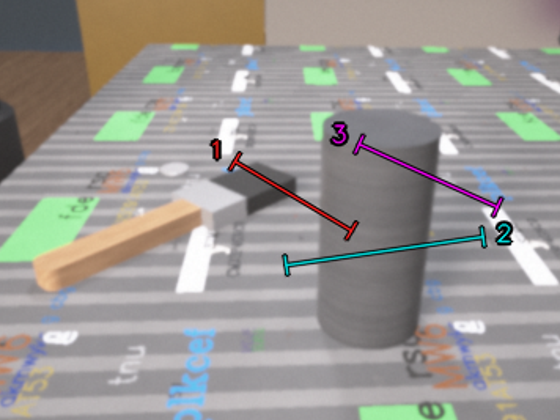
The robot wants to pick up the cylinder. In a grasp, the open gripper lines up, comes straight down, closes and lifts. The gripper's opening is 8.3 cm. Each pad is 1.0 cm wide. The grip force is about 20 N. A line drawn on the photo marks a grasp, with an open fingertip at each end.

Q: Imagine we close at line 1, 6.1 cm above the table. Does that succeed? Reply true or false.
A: false
